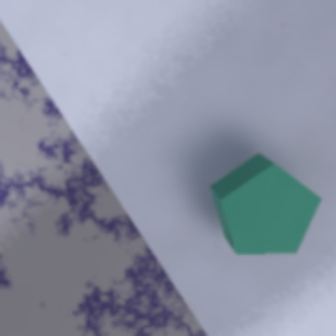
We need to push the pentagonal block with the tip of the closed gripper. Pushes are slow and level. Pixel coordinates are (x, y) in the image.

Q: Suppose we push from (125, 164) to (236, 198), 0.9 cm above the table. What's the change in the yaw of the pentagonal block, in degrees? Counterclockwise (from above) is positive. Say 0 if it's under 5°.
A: 0
